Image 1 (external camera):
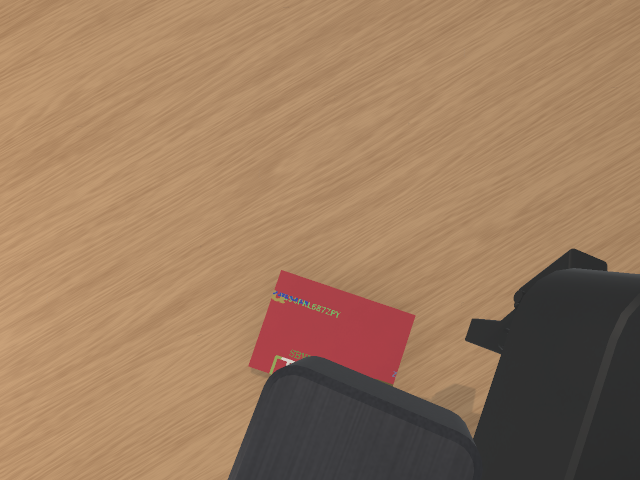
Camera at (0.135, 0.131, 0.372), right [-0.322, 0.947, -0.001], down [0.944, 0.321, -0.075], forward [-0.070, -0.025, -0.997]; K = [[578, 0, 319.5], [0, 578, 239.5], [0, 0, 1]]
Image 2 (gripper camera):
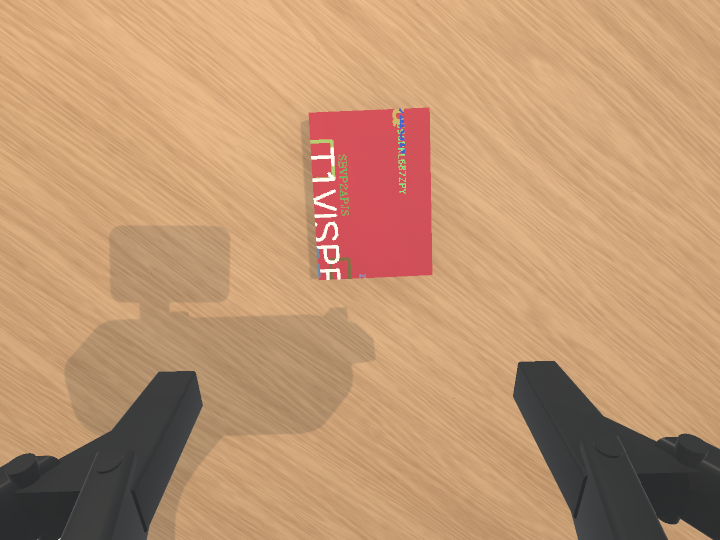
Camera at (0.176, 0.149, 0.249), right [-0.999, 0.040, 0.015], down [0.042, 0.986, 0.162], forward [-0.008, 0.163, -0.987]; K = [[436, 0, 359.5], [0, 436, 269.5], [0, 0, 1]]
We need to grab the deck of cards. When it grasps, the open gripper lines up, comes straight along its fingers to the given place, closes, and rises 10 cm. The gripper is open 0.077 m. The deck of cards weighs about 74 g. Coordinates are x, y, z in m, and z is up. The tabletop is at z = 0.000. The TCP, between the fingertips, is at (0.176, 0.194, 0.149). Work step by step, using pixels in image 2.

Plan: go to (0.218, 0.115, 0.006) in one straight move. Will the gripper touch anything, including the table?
Path of the gripper's tip: (358, 384) to (272, 137)
Height above the table: 0.149 m to 0.006 m
After 0.153 m, a finger hits the deck of cards at (368, 156).
Answer: Yes
